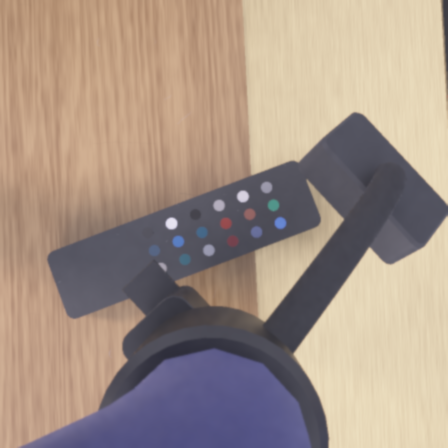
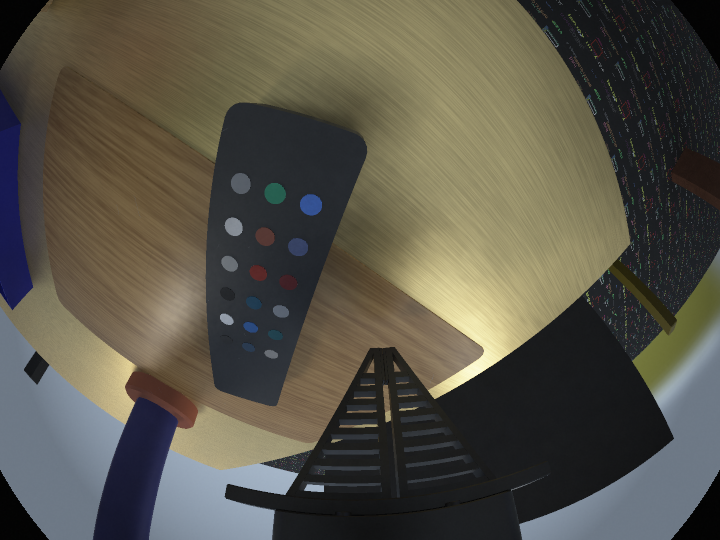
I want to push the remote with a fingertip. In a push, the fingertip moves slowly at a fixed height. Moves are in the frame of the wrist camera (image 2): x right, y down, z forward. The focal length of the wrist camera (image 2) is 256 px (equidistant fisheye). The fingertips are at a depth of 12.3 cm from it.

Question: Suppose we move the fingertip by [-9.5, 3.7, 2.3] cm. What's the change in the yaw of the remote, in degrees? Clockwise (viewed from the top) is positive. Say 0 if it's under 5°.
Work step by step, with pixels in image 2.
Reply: The push goes from [382, 350] to [235, 384].
In image 2, it goes mostly left.
The center of mass is at [257, 307]. Projected to the push's height, it's at [254, 314].
The push's line passes below the center of mass.
Pushing left, below the center of mass, turns it clockwise.
Answer: 19

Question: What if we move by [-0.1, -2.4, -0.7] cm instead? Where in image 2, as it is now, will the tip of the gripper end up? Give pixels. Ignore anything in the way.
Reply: [381, 304]
